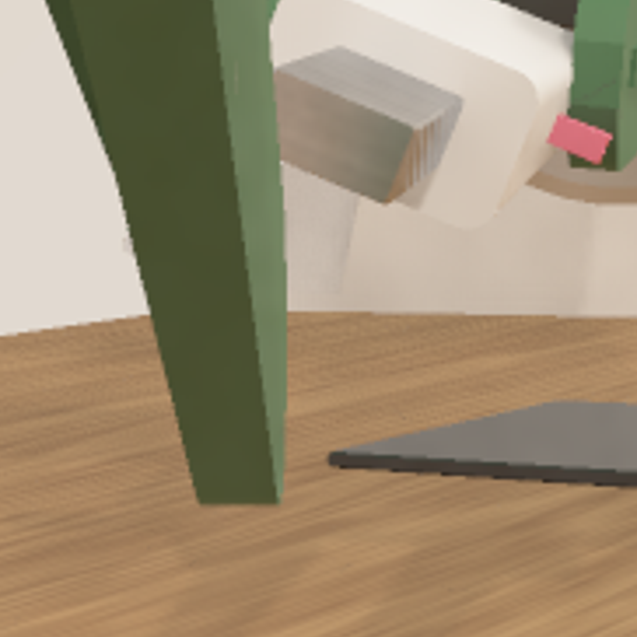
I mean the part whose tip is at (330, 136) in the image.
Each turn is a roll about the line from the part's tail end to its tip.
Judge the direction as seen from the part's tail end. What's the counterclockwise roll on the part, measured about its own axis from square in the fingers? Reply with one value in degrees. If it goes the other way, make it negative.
18
